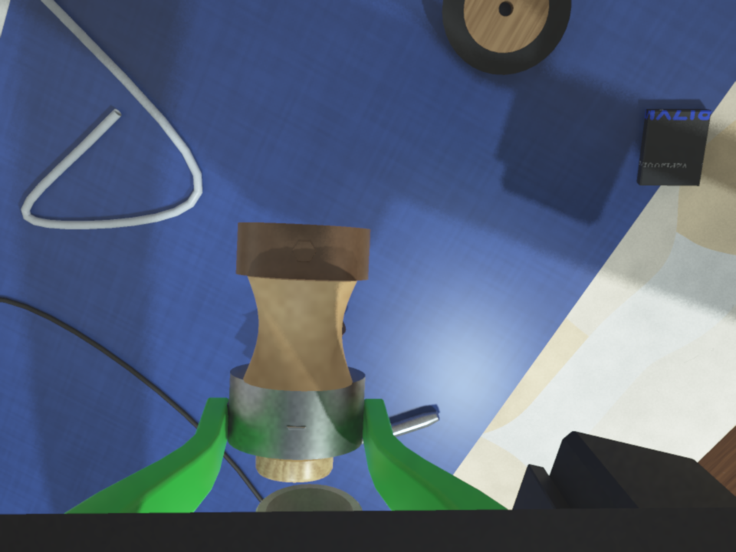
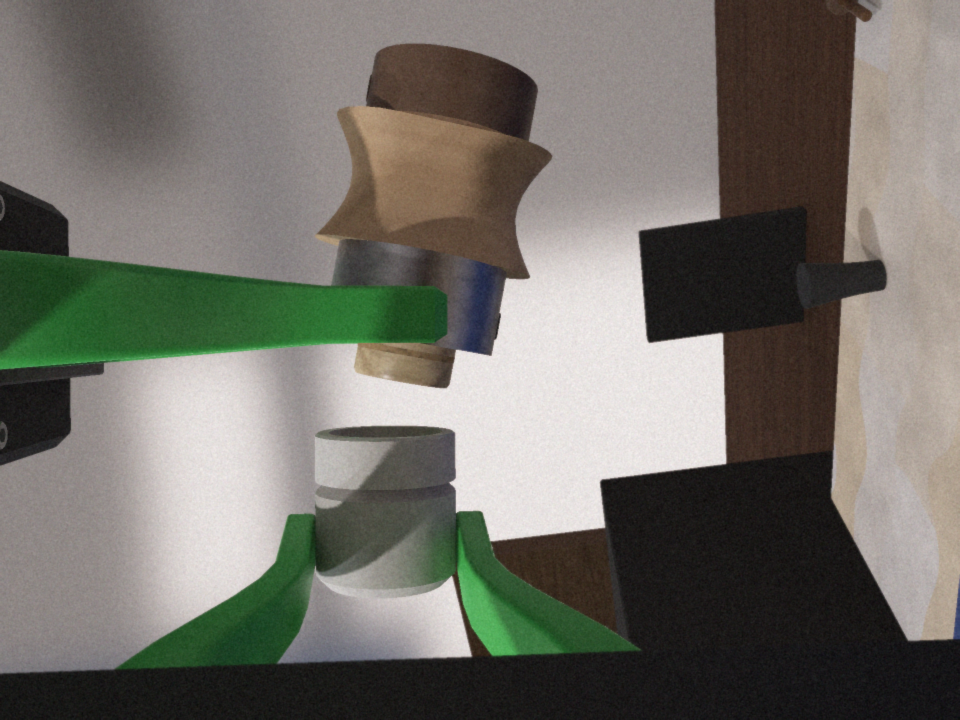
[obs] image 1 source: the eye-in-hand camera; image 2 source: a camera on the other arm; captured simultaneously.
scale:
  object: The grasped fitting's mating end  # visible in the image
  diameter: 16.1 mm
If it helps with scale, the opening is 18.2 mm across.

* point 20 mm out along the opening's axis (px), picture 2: [385, 307]
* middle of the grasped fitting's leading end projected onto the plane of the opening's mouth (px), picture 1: [293, 504]
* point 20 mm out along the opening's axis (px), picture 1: [312, 422]
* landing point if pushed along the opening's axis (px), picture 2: [401, 429]
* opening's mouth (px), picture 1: [309, 511]
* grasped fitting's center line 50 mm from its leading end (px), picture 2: [455, 81]
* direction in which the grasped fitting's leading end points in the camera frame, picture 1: [-0.05, 1.00, 0.04]
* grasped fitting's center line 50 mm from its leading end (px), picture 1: [304, 230]
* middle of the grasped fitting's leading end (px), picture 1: [294, 469]
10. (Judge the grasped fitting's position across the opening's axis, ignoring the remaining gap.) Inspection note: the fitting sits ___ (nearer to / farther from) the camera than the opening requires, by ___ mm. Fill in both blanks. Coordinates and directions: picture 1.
Farther from, 2.7 mm
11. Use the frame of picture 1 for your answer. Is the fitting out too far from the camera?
Yes
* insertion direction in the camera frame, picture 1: [-0.05, 0.97, 0.22]
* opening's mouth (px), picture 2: [385, 431]
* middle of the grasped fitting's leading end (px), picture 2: [401, 380]
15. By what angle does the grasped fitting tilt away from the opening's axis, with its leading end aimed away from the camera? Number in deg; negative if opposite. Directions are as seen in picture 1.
-11
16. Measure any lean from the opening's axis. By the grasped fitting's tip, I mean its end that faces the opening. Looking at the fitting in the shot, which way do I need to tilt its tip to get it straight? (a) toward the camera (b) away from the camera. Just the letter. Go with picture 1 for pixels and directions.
b
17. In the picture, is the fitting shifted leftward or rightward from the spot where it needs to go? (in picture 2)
It's shifted rightward.
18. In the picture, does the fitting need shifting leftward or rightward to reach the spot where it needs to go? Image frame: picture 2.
It needs shifting leftward.
